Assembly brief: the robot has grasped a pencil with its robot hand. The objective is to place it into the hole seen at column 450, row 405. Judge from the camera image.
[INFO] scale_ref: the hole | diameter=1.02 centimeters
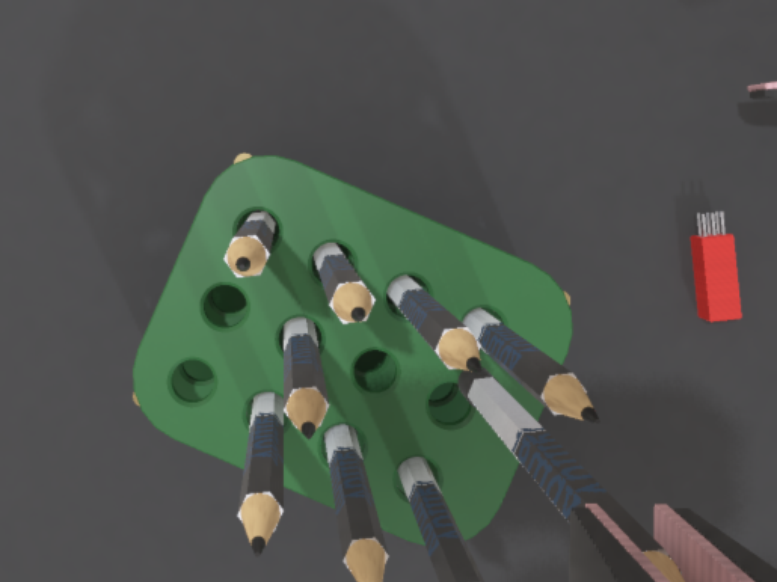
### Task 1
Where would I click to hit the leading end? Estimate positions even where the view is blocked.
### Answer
[473, 381]

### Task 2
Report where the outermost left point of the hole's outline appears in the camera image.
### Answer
[429, 405]

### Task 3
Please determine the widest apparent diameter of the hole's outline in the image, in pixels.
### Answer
43 px

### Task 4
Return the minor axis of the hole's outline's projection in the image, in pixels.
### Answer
43 px

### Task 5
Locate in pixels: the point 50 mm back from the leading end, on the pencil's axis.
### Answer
[549, 465]

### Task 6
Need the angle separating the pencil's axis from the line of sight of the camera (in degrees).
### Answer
20 deg

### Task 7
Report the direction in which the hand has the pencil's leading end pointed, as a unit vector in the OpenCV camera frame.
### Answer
[0.00, -0.01, 1.00]

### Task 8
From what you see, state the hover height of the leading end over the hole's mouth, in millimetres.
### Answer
6 mm

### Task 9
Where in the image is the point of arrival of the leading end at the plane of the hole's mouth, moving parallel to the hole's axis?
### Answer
[467, 373]

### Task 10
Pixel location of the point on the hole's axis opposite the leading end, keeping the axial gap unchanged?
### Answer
[456, 413]

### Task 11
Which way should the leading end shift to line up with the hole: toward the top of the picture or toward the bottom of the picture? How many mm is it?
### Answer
Down, 7 mm

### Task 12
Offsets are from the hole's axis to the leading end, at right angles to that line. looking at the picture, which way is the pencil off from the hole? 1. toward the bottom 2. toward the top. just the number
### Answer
2

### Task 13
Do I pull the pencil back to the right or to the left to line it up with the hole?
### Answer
left

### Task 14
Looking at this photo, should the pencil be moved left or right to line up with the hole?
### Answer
It should be moved left.

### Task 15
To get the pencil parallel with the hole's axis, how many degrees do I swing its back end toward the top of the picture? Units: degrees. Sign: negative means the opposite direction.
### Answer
0

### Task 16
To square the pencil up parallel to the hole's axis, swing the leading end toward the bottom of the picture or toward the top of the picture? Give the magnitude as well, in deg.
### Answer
0 deg

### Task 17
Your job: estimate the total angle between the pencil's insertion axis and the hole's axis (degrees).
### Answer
0 deg

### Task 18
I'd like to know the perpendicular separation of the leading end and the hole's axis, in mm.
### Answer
8 mm
